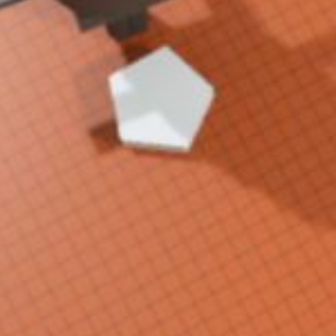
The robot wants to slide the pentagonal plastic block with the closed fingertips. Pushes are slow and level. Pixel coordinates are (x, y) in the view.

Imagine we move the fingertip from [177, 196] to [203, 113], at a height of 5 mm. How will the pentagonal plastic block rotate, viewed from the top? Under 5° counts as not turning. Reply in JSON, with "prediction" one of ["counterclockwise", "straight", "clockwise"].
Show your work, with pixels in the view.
In the view, it goes mostly up.
The center of mass is at [159, 102].
The push's line passes right of the center of mass.
Pushing up, right of the center of mass, turns it counterclockwise.
Answer: {"prediction": "counterclockwise"}
